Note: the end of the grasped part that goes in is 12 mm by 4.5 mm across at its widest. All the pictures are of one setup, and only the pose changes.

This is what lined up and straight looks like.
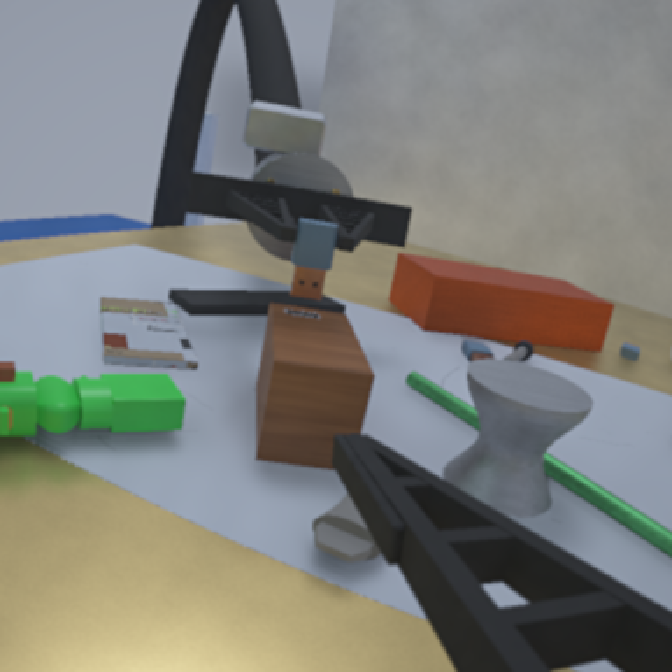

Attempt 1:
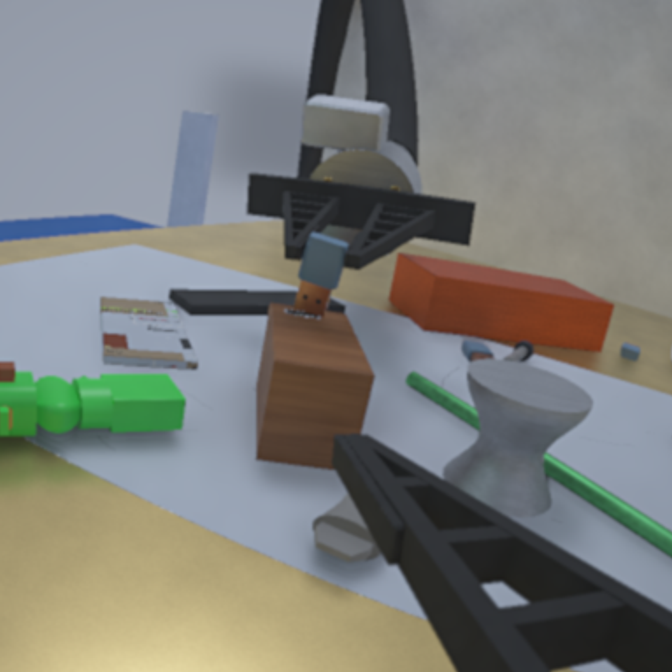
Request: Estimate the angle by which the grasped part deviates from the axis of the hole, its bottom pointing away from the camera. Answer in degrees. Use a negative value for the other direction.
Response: 6
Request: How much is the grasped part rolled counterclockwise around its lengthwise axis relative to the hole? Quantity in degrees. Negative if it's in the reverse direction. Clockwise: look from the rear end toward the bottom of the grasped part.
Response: -16
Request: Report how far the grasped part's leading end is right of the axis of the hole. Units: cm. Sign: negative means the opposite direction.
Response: 0.25
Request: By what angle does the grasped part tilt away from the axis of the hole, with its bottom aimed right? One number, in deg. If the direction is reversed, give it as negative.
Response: -5
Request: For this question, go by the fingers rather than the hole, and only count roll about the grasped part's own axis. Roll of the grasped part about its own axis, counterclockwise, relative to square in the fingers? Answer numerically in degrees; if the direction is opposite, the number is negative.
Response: 0
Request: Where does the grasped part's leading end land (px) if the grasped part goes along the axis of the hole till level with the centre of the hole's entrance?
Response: [307, 318]
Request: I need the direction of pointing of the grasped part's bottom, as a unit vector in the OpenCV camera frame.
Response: [-0.21, 0.90, 0.39]

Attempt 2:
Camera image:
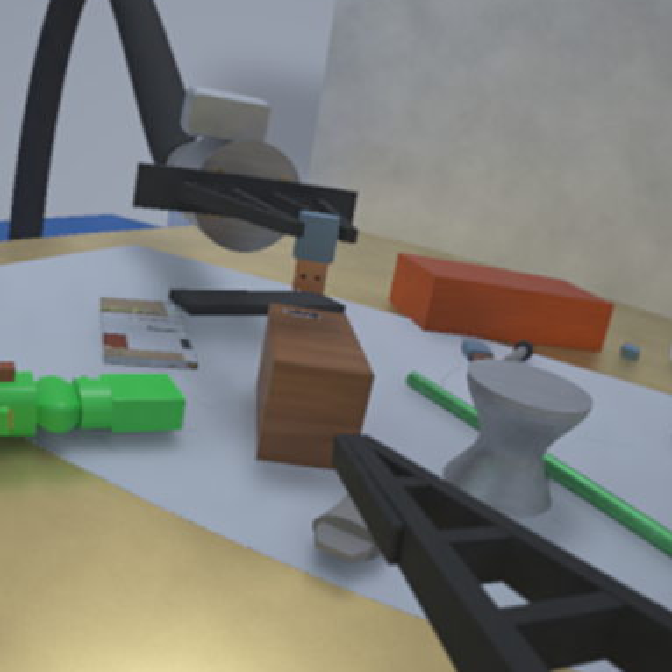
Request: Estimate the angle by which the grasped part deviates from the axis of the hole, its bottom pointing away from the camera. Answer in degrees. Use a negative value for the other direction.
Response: 0
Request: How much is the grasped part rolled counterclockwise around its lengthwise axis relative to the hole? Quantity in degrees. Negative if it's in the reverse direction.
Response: 1
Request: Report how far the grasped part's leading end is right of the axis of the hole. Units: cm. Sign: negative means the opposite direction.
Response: 0.04
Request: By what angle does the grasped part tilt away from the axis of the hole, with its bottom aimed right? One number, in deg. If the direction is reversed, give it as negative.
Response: 1
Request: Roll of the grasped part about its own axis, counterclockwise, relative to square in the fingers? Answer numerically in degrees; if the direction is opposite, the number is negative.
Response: -16
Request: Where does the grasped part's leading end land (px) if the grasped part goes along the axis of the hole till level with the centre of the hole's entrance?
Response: [302, 317]
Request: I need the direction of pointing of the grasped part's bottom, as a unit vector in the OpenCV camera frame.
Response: [-0.13, 0.95, 0.29]

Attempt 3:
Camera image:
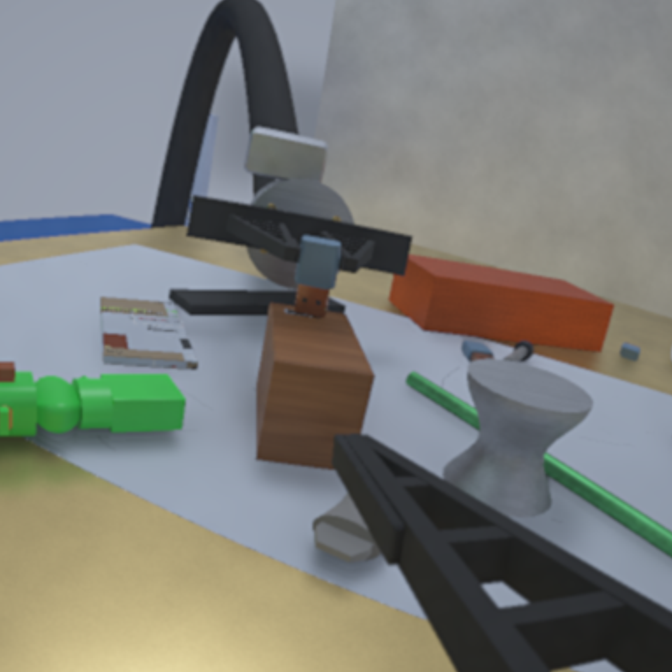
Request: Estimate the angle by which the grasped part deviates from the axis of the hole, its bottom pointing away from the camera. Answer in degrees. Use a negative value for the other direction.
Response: 6
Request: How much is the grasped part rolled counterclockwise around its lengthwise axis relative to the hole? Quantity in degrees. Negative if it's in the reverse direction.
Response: -13
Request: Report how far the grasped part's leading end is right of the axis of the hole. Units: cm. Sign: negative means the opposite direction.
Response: 0.30
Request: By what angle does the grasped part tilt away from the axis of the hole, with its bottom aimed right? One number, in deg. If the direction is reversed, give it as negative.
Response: 1
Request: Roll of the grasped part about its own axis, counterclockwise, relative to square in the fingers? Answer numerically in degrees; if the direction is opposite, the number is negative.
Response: -12
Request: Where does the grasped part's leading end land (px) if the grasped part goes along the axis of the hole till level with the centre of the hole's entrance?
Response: [309, 315]
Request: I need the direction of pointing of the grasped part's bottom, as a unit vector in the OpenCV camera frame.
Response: [-0.10, 0.92, 0.38]
